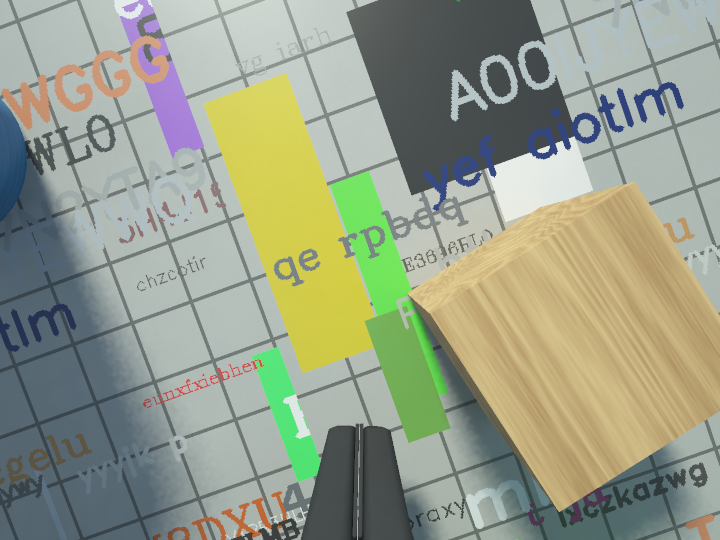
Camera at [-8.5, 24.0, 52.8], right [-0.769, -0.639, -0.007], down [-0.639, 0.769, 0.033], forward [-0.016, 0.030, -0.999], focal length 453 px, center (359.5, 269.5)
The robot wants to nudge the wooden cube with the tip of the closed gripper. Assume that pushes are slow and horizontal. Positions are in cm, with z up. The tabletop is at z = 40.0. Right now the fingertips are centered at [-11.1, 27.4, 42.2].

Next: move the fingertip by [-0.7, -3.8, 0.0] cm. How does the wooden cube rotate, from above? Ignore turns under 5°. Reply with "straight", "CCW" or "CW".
CW
